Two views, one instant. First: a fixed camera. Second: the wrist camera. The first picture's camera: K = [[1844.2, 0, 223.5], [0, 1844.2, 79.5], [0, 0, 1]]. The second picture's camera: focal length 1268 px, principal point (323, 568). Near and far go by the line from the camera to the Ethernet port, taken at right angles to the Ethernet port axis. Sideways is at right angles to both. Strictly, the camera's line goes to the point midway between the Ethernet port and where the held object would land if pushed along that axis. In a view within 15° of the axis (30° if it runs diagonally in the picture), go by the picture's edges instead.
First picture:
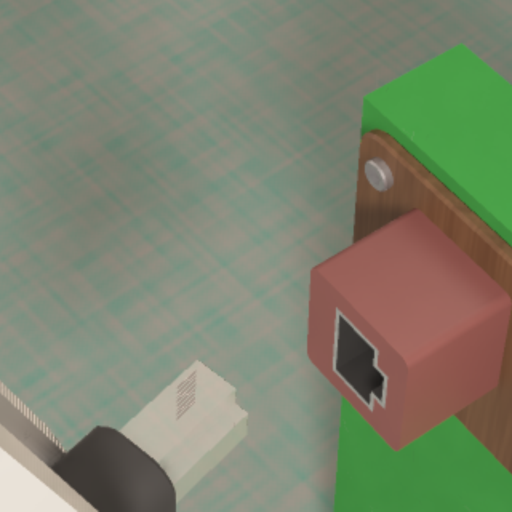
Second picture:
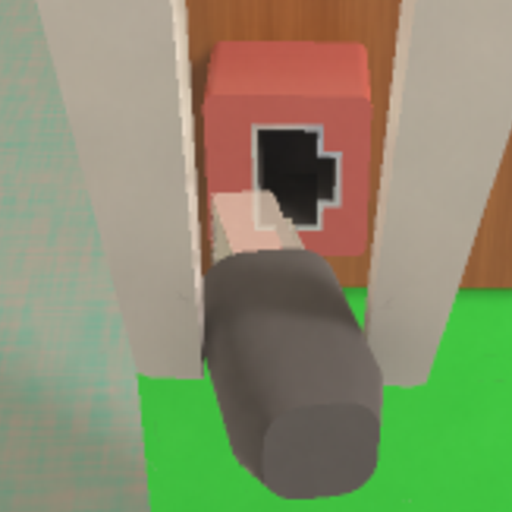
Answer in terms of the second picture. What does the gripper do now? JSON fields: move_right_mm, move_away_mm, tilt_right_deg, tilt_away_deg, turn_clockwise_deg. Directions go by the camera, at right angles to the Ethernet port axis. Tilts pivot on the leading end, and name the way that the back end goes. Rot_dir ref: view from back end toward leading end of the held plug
{"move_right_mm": 5.0, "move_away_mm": 1.2, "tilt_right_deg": -12, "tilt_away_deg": 1, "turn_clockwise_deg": -2}
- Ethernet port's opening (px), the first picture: (354, 360)
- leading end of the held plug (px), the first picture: (216, 398)
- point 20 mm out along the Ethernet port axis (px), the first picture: (233, 435)
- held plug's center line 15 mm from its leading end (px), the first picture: (137, 473)
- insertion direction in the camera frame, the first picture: [0.81, -0.42, 0.41]
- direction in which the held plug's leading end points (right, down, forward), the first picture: [0.66, -0.53, 0.53]
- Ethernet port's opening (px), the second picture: (287, 179)
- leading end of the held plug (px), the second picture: (241, 240)
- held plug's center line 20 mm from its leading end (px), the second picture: (276, 333)
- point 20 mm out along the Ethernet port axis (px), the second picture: (285, 258)
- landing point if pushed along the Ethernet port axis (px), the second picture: (247, 166)
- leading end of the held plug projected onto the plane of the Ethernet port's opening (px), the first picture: (332, 328)

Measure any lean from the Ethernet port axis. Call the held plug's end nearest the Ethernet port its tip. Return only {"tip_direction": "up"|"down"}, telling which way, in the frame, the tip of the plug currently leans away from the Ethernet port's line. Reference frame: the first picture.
{"tip_direction": "up"}
